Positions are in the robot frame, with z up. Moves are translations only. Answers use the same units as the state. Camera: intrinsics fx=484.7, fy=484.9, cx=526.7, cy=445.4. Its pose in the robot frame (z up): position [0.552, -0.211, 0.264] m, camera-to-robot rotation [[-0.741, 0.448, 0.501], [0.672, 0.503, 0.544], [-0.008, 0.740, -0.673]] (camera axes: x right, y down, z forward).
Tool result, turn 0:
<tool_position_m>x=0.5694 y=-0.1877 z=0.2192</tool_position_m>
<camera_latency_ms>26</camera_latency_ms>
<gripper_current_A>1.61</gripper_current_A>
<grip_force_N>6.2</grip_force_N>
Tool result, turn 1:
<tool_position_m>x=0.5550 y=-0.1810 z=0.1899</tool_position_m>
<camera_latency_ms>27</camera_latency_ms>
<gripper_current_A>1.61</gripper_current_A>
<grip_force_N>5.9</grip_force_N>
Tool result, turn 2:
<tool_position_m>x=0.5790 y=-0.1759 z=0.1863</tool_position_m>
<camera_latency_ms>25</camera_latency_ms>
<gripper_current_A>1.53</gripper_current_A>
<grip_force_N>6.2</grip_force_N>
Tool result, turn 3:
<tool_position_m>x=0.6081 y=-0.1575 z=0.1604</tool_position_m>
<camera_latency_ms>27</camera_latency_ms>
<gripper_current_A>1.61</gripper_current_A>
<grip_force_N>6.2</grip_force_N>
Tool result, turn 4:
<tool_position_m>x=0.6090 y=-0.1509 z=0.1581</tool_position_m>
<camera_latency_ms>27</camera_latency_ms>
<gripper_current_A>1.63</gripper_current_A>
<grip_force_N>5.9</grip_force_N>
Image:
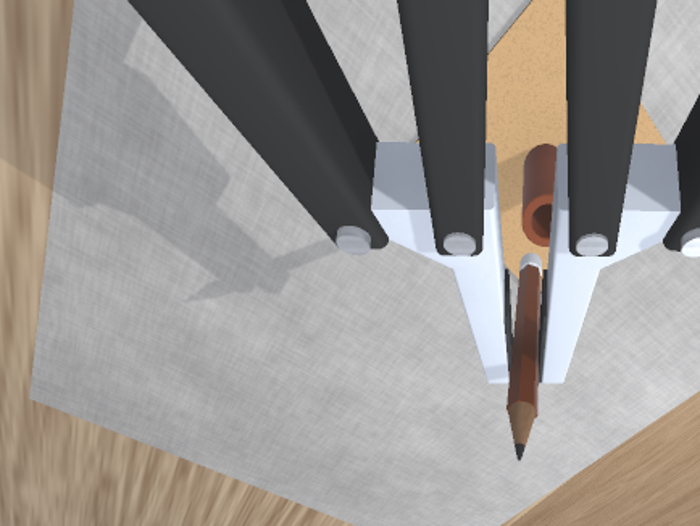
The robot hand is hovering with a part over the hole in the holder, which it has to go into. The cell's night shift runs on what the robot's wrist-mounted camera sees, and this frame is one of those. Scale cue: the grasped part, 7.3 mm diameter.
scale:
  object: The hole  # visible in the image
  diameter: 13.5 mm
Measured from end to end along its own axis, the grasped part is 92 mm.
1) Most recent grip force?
5.9 N

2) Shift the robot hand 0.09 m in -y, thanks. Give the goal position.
x=0.6090 y=-0.2409 z=0.1581

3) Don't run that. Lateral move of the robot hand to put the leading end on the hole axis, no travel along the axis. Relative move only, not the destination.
x=-0.0022 y=0.0072 z=0.0000

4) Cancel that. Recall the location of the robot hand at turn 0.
x=0.5694 y=-0.1877 z=0.2192
